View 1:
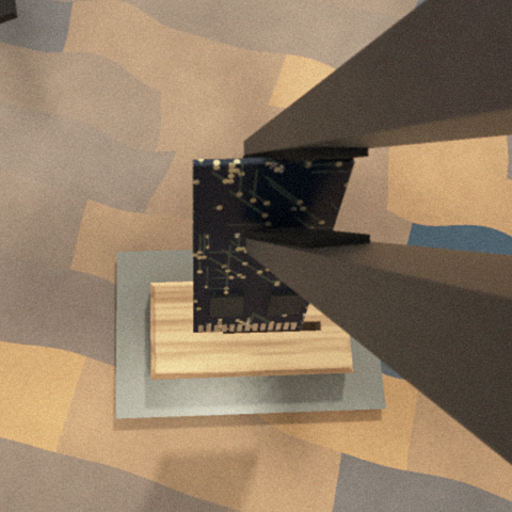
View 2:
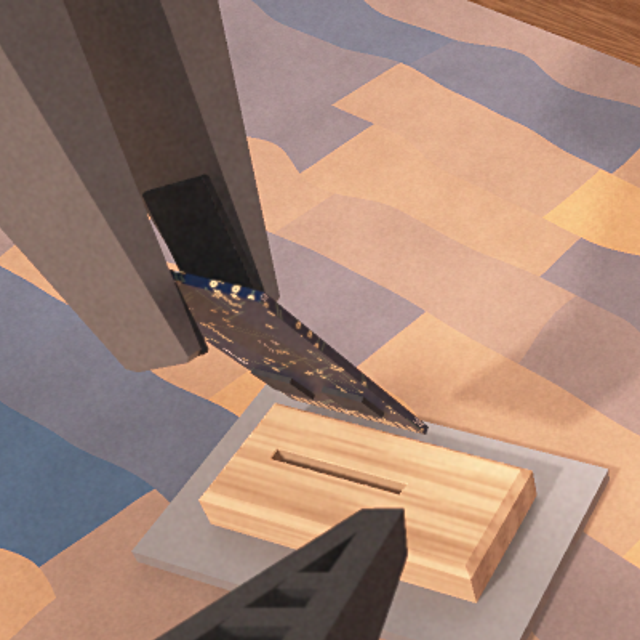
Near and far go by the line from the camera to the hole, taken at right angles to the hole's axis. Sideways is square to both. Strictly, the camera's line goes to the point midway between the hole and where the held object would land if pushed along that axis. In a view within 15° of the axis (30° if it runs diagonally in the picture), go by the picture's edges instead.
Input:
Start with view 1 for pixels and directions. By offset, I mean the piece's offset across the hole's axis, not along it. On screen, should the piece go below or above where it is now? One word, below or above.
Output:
above
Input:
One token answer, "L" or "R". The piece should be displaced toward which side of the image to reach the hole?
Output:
R
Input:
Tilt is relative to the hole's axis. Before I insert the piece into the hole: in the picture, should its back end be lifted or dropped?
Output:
Dropped
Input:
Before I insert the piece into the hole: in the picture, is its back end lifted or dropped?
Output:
Lifted
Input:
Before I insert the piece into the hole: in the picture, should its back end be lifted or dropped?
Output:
Dropped
